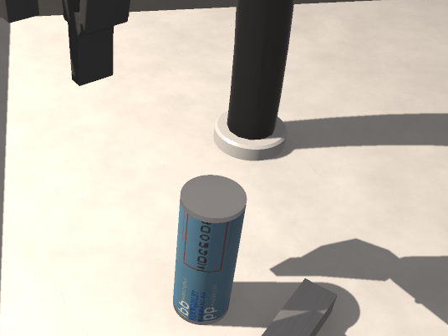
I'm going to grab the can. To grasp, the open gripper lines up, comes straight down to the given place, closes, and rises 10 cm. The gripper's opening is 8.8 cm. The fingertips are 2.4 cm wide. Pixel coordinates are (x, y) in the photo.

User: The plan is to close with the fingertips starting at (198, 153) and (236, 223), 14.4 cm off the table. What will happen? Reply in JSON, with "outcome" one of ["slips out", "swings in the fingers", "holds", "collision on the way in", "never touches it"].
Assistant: {"outcome": "never touches it"}
